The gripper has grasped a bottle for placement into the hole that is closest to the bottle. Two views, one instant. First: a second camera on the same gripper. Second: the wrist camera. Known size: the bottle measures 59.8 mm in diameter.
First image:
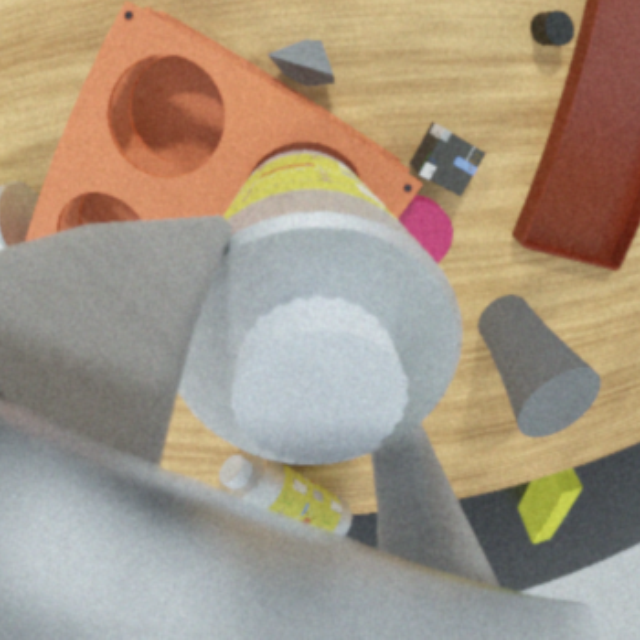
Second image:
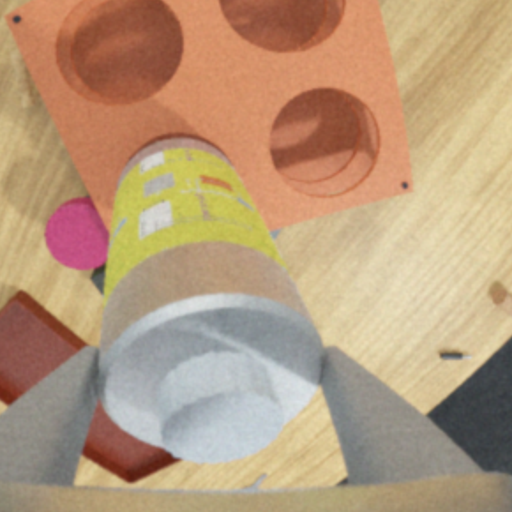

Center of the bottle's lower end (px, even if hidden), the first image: (302, 215)
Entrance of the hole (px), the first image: (304, 202)
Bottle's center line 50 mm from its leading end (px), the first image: (305, 249)
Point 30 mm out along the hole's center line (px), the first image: (305, 226)
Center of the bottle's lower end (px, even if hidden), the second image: (178, 195)
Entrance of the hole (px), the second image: (178, 189)
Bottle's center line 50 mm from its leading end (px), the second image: (187, 247)
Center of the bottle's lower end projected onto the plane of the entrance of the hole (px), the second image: (178, 187)
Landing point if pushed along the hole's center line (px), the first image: (302, 204)
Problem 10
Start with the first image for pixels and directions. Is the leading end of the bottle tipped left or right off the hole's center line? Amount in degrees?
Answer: Left, 1°
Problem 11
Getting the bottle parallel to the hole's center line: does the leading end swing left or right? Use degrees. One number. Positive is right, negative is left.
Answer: 1
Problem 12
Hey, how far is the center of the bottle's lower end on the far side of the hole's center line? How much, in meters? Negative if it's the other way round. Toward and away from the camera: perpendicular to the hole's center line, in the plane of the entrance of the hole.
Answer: 0.0009
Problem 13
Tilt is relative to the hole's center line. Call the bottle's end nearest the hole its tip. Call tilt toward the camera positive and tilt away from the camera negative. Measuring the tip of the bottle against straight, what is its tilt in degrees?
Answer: -7°
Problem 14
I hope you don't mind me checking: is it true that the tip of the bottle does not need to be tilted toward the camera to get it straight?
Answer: No
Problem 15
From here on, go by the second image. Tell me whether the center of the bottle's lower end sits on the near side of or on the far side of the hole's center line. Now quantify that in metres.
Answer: Near side, 0.0014 m
